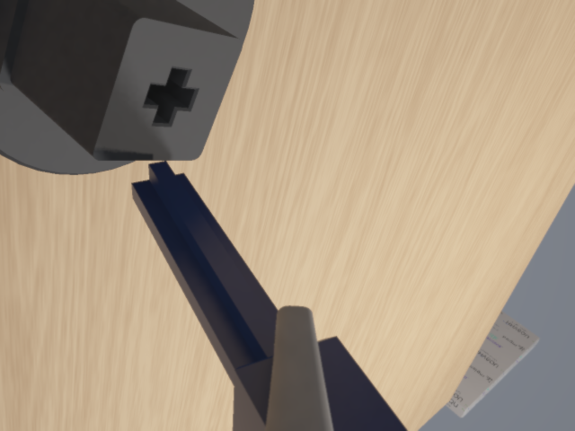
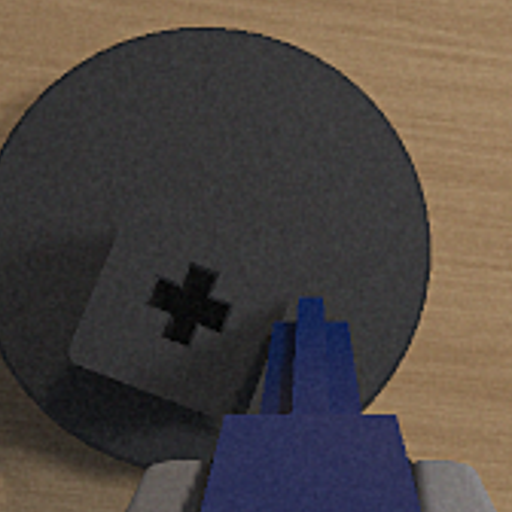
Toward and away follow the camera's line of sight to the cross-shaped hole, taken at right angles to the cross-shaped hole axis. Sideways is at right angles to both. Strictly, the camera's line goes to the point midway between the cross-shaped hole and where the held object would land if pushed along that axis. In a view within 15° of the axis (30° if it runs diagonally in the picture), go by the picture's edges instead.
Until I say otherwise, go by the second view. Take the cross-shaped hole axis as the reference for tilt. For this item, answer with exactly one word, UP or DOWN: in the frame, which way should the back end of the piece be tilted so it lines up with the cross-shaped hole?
UP
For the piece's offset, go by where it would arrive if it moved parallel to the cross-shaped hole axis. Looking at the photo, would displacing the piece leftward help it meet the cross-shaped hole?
Yes
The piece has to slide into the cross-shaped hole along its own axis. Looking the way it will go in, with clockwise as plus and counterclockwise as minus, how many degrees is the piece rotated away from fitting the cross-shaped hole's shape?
-22°
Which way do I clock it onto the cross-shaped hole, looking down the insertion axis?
Clockwise
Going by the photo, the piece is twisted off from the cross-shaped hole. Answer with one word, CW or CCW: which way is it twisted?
CCW
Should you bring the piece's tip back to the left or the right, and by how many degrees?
The left, 6°
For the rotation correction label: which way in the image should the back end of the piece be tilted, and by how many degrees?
Right, 6°
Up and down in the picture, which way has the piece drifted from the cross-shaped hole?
Down
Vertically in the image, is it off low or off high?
Low
